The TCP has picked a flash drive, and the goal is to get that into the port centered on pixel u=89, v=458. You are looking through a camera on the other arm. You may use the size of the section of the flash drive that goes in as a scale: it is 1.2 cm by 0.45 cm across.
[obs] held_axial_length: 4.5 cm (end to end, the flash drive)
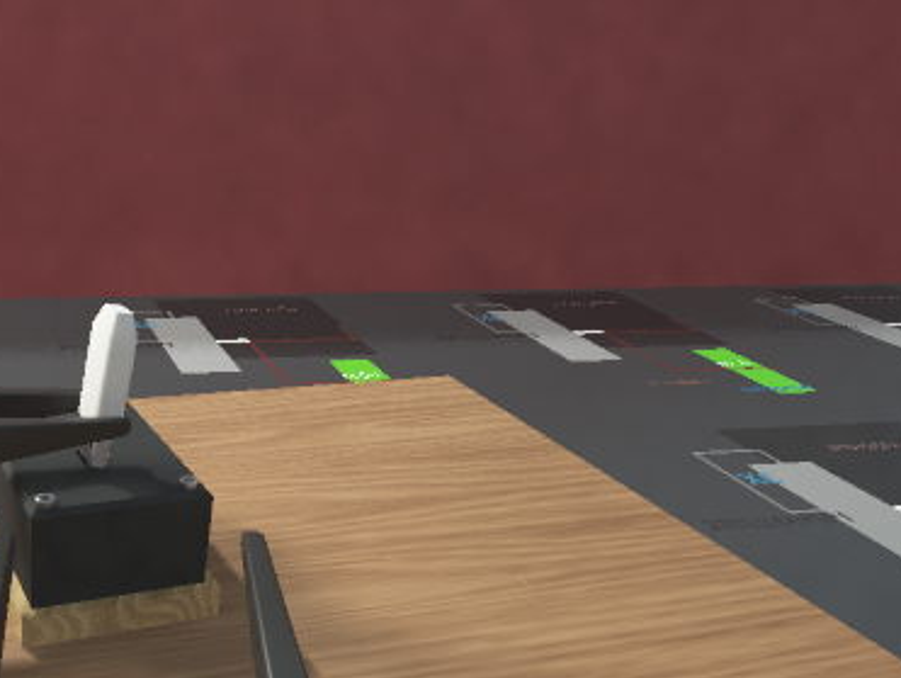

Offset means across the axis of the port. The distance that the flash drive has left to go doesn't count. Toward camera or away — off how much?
6.7 mm toward the camera.

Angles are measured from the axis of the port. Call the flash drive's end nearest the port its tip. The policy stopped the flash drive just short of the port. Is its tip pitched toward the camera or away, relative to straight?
Its tip is pitched toward the camera.

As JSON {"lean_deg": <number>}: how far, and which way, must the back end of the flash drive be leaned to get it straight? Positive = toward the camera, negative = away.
{"lean_deg": 7}

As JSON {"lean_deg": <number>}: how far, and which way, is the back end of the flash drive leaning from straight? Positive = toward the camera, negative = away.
{"lean_deg": -7}

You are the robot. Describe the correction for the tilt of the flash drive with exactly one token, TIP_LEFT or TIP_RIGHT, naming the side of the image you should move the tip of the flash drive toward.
TIP_RIGHT

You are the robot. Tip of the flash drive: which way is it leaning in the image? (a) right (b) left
b

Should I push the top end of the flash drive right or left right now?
Left
